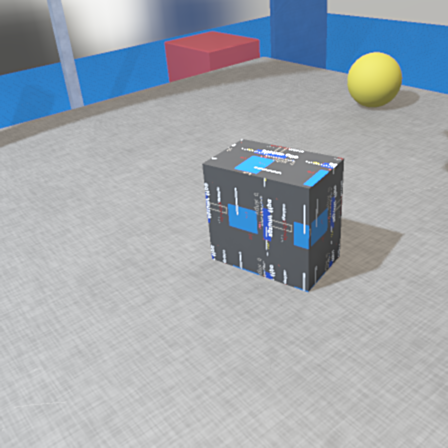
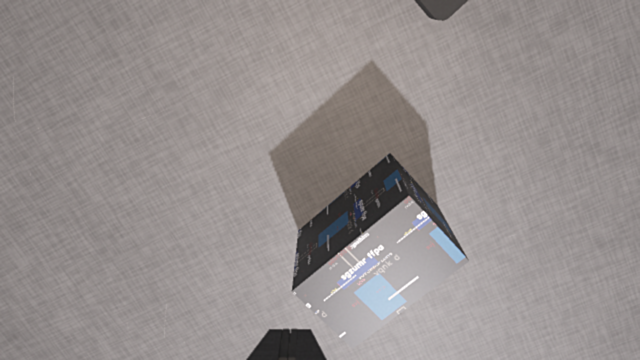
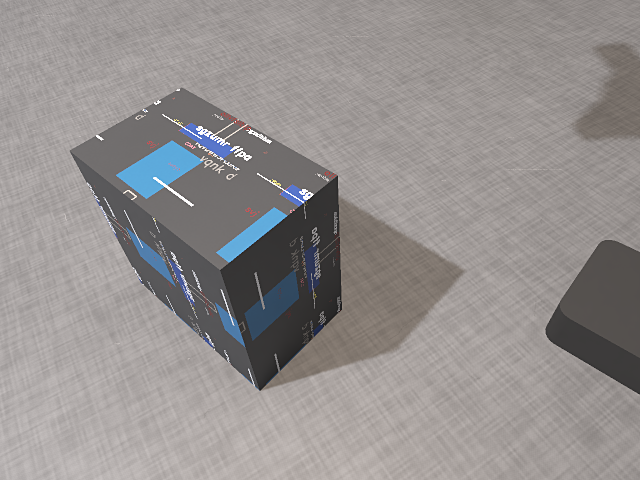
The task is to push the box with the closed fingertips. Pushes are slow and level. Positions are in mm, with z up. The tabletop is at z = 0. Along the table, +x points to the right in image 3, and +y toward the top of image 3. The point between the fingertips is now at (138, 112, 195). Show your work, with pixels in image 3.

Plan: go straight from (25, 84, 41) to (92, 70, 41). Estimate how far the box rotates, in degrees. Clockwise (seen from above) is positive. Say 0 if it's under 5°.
Center of mass: (220, 238)
Path: (50, 215) to (201, 233)
Looking along the push, its line passes 1 mm left of the center of mass.
That leaves almost no lever to turn it.
Answer: 0
